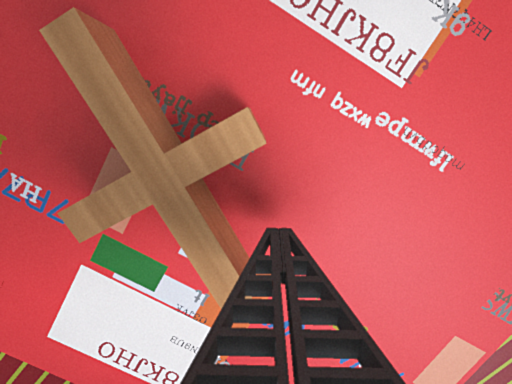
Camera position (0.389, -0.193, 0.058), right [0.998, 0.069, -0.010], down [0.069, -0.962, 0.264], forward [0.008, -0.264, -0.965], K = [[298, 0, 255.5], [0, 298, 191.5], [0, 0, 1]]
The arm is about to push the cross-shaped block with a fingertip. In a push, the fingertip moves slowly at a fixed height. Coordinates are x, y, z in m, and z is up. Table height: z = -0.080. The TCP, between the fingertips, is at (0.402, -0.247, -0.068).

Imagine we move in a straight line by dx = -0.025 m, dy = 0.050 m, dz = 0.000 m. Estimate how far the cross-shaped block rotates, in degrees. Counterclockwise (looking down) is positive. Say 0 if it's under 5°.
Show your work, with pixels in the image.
The push goes from (278, 233) to (227, 116).
In the image, it goes mostly up.
The center of mass is at (169, 172).
The push's line passes right of the center of mass.
Pushing up, right of the center of mass, turns it counterclockwise.
Answer: 21
